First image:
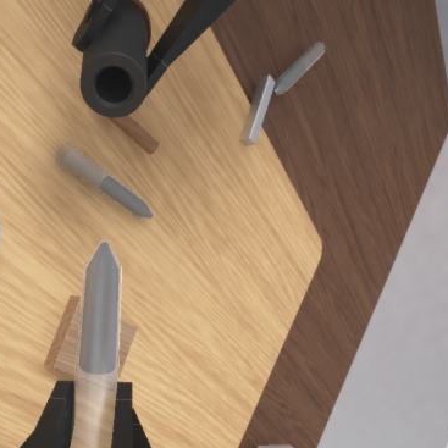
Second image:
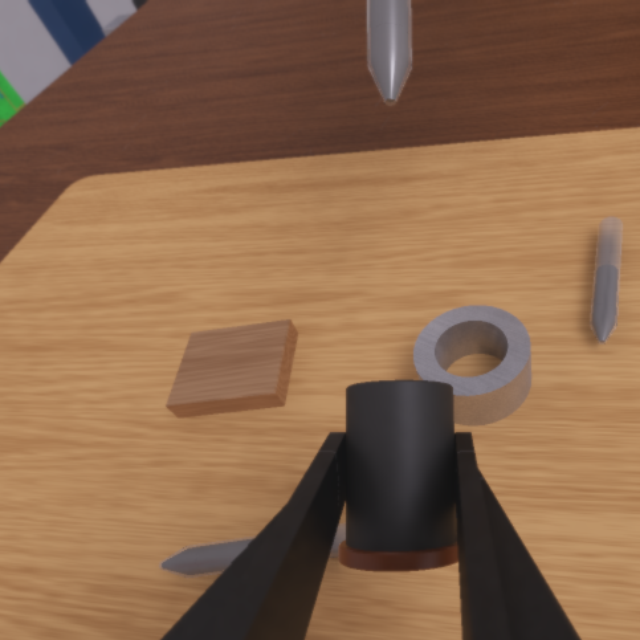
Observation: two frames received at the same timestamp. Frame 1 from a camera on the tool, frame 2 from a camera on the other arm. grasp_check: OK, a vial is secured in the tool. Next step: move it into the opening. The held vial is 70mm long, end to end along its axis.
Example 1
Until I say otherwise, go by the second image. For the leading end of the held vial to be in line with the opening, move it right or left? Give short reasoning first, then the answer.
Tip at [390, 102], opening at [400, 387]
Gap along the axis ≈ 67.5 mm
Pushed straight in, it lands at [393, 388]
Its miss has a component of 6.6 px left
Scale that way ≈ 4.6 px/mm
Offset = 6.6 / 4.6 = 1.4 mm
So: Right
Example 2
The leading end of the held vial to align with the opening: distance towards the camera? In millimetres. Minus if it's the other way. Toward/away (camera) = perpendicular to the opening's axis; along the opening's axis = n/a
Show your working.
The second image: tip at [390, 102], opening at [400, 387]
The first image: tip at [104, 242], opening at [113, 87]
Let g be the gap along the axis, d the offset away from the second image's camera, and s the offset to the right in the second image
s ≈ -1.4 mm
In the second image it looks 66.8 mm out along the axis: 0.99 g - 0.13 d = 66.8
In the first image it looks 37.9 mm out along the axis: 0.53 g + 0.72 d - 0.45 s = 37.9
Solving: g = 67.7 mm, d = 1.9 mm
So: 1.9
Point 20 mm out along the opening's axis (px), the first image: [111, 125]
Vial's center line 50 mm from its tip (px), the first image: [94, 406]
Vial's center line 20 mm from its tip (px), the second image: [389, 24]
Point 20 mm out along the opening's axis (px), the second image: [398, 297]
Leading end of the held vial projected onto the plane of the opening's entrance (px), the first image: [113, 94]
